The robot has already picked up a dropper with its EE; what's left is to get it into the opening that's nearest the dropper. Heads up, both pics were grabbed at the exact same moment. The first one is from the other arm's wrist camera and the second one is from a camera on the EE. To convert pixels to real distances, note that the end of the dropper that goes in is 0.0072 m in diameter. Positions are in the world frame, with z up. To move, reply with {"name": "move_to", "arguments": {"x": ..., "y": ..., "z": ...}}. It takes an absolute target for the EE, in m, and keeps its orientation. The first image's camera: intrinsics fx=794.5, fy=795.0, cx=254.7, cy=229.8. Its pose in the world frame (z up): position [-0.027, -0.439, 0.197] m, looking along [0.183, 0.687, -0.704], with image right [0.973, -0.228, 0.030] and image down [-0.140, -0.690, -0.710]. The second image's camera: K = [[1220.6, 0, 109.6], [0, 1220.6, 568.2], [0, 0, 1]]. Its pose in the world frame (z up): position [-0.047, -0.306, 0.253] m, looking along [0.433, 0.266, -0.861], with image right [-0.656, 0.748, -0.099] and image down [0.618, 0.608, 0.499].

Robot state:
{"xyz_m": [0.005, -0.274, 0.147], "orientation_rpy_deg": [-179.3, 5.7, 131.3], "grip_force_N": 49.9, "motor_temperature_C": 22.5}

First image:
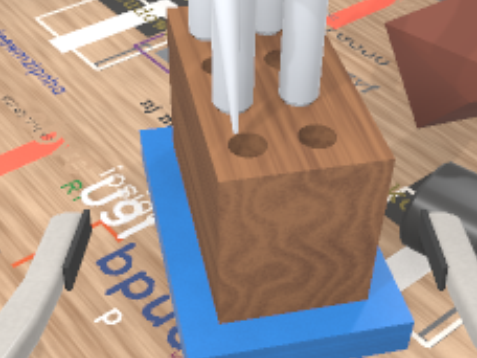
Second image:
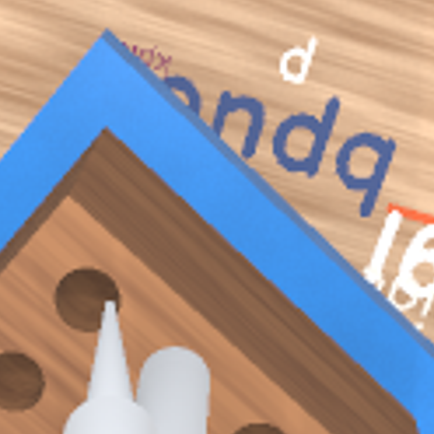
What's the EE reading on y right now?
-0.274 m
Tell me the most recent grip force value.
49.9 N
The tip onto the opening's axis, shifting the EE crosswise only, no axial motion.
{"name": "move_to", "arguments": {"x": 0.008, "y": -0.277, "z": 0.147}}
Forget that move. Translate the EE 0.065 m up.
{"name": "move_to", "arguments": {"x": 0.005, "y": -0.274, "z": 0.212}}
